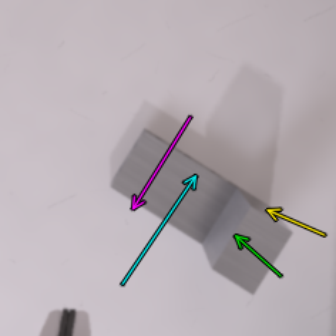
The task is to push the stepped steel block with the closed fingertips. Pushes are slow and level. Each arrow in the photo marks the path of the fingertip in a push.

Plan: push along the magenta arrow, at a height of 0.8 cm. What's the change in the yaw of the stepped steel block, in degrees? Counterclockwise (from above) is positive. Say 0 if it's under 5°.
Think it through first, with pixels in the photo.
The push goes from (190, 117) to (133, 208).
In the photo, it goes mostly down.
The center of mass is at (215, 216). Projected to the push's height, it's at (213, 211).
The push's line passes left of the center of mass.
Pushing down, left of the center of mass, turns it counterclockwise.
Answer: 44
